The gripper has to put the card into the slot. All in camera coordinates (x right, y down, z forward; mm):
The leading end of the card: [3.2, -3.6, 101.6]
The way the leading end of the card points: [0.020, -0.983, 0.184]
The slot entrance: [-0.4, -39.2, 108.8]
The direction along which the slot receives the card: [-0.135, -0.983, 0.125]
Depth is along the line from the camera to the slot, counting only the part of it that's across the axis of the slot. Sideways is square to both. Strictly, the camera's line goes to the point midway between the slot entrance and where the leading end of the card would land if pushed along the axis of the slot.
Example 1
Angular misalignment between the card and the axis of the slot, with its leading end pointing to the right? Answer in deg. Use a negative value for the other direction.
9
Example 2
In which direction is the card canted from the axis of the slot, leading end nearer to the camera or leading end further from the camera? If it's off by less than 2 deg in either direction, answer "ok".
Further
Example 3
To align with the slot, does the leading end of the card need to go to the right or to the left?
Right
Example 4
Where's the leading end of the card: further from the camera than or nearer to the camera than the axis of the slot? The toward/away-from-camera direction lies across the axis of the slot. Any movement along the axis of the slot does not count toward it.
Nearer
